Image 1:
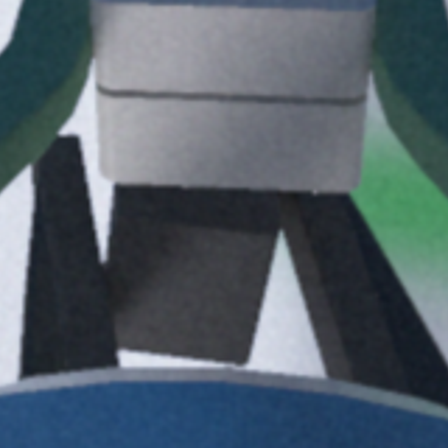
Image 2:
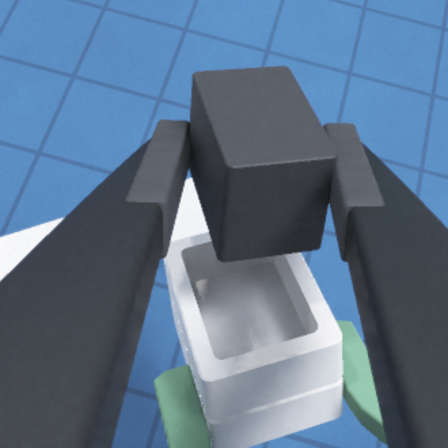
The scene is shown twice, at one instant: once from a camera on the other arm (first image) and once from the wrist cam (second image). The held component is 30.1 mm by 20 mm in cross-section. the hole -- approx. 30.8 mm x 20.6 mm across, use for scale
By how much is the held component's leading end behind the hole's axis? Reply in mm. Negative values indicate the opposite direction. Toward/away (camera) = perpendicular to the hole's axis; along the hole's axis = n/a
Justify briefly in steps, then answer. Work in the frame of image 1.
Image 1: leading end at (199,141), hole at (230,73)
Image 2: leading end at (250,202), hole at (245,287)
Let g be the gap along the axis, d the offset away from image 1's camera, and s the offset to the right in image 1
s ≈ -3.8 mm
In image 1 it looks 8.8 mm out along the axis: 0.78 g - 0.62 d - 0.01 s = 8.8
In image 2 it looks 16.1 mm out along the axis: 0.69 g + 0.71 d - 0.14 s = 16.1
Solving: g = 16.2 mm, d = 6.2 mm
=> 6.2
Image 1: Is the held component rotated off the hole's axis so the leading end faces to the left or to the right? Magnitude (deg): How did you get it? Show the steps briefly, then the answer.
Leading end at (199,141)
20 mm back along its center line: (177,255)
If it were straight, that would be at (198,252)
The difference has a component of 21.0 px to the left
At about 7.19 px/mm, that's 21.0 / 7.19 = 2.9 mm
Its rear end leans asin(2.9 / 20) = 8° that way, so its leading end points to the right
=> 8° right
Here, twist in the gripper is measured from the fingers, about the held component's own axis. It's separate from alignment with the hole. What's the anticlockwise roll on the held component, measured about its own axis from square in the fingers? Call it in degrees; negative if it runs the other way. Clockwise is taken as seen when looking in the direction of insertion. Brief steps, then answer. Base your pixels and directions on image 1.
Across its leading end, its midline runs from (123,130) to (274,151)
Square in the fingers, that would run from (125,145) to (270,136)
So it's rolled about 16° anticlockwise
=> 16
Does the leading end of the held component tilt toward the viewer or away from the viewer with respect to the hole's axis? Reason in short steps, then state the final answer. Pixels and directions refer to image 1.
Leading end at (199,141)
20 mm back along its center line: (177,255)
If it were straight, that would be at (198,252)
The difference has a component of 5.0 px toward the viewer
At about 5.72 px/mm, that's 5.0 / 5.72 = 0.9 mm
Its rear end leans asin(0.9 / 20) = 3° that way, so its leading end points away from the viewer
=> Away
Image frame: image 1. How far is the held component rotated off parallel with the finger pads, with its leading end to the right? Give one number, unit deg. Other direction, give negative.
4
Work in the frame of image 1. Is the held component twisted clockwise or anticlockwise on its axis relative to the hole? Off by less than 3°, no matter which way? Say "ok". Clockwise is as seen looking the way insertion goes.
ok
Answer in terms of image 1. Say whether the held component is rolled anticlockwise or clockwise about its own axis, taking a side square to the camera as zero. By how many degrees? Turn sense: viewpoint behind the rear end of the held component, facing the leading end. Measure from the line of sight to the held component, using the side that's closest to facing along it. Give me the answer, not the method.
7° clockwise
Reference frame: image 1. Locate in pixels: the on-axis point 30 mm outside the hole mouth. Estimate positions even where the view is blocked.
(227,256)
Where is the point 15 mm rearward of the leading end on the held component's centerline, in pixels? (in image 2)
(257,142)
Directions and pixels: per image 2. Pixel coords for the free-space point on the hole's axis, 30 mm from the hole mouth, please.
(234,170)
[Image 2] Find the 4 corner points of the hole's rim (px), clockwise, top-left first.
(179,249), (270,225), (321,330), (215,361)
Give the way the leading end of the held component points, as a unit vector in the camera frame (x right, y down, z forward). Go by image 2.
[-0.10, 0.84, 0.54]
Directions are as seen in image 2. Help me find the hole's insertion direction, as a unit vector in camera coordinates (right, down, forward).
[0.06, 0.84, 0.54]
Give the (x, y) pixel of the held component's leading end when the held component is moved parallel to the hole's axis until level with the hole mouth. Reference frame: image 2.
(255,261)
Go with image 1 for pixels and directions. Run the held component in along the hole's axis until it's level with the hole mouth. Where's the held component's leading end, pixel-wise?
(199,40)
